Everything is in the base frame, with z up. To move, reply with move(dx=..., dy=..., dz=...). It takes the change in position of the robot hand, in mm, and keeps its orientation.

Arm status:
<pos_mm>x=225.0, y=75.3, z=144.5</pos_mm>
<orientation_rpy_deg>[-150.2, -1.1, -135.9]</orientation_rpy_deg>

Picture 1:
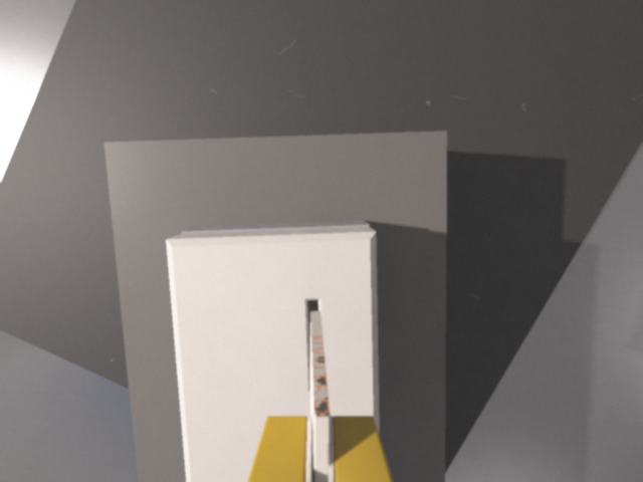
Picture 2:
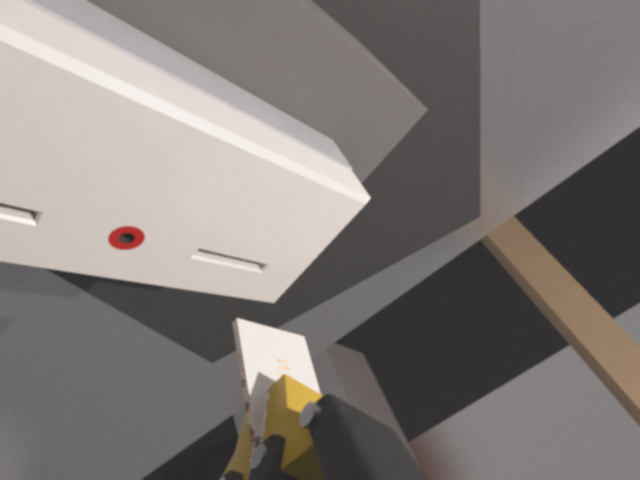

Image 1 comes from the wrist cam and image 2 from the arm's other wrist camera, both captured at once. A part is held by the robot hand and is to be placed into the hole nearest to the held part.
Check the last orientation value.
[-150.2, -1.1, -135.9]
